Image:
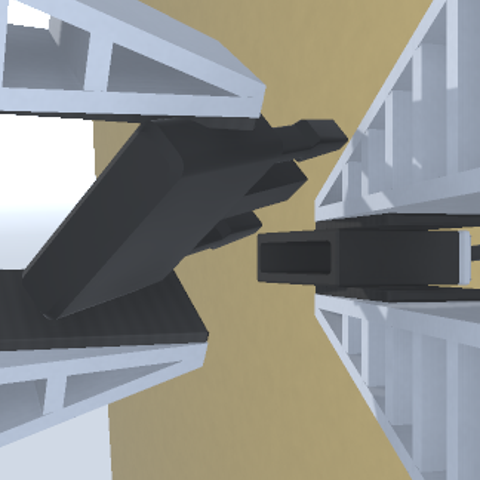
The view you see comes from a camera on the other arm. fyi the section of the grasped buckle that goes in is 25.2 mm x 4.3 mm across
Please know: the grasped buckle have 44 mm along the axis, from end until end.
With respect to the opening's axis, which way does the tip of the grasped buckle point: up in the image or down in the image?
Up
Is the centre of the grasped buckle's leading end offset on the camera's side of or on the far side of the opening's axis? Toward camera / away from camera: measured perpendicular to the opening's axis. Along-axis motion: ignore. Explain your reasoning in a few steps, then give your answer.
Tip at x=291, y=178, opening at x=292, y=257
Gap along the axis ≈ 7.9 mm
Pushed straight in, it lands at x=336, y=180
Its miss has a component of 41.7 px towards the camera
Scale that way ≈ 2.95 px/mm
Offset = 41.7 / 2.95 = 14.1 mm
Answer: Camera's side
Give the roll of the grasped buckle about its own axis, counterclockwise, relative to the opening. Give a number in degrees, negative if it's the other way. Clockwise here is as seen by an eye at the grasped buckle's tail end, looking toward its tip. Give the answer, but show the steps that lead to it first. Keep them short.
Across its tip, its midline runs from x=282, y=167 to x=299, y=189
Matched to the opening, that would run from x=288, y=164 to x=293, y=192
So it's rolled about 33° counterclockwise
Answer: +33
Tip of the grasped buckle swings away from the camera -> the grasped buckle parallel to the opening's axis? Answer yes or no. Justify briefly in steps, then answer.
If it were straight, the grasped buckle would be seen about 63° from end-on
It's seen about 31° from end-on
Its tail end leans 63 - 31 = 32° towards the camera, so its tip points away from the camera
Answer: No
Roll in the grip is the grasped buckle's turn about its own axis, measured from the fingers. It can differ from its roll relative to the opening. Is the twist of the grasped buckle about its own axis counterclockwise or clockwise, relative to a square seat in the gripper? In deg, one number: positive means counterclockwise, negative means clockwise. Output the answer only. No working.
-28
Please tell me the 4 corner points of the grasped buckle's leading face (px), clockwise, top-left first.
x=331, y=117, x=349, y=139, x=253, y=234, x=238, y=213
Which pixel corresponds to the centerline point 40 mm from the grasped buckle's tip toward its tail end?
x=114, y=223
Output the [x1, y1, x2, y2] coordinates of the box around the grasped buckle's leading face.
[238, 117, 349, 234]
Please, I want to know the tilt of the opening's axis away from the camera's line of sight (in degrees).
63°
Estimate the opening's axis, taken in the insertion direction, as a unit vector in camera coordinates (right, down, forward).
[0.91, 0.00, 0.41]
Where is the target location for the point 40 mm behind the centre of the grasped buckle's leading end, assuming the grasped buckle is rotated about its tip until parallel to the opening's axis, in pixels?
x=20, y=167
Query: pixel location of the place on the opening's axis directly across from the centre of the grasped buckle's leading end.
x=250, y=257
